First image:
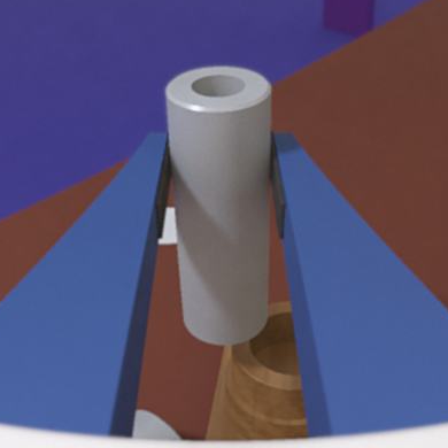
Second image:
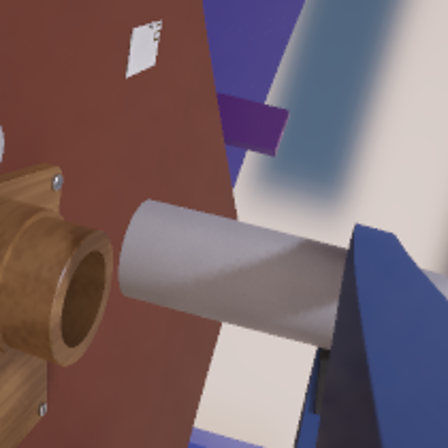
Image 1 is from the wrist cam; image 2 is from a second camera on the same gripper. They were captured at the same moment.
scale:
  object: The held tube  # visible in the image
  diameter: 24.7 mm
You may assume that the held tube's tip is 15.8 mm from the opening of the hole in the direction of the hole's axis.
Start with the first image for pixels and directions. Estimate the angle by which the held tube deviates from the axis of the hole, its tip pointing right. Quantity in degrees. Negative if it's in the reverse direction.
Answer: 1

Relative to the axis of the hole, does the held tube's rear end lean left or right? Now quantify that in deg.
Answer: 1° left

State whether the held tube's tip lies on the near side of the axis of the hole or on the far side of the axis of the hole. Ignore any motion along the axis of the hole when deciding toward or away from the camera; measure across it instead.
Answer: near side

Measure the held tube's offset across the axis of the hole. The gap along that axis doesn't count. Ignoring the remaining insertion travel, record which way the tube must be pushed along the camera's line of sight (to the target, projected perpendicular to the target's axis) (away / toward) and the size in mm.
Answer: Away, 4.2 mm

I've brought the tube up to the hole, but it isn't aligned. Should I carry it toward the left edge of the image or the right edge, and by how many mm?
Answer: The right edge, 21.2 mm
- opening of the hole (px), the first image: [294, 342]
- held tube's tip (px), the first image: [225, 314]
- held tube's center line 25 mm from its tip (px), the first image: [223, 252]
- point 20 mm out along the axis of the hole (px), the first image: [298, 298]
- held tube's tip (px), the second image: [139, 248]
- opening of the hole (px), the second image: [84, 299]
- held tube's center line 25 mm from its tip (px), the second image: [234, 272]
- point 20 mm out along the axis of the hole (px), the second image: [149, 319]
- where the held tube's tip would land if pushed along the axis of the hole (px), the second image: [83, 232]
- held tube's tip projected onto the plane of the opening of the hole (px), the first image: [225, 348]

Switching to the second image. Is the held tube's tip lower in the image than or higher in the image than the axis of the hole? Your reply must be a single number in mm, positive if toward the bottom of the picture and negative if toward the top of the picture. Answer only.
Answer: -16.9
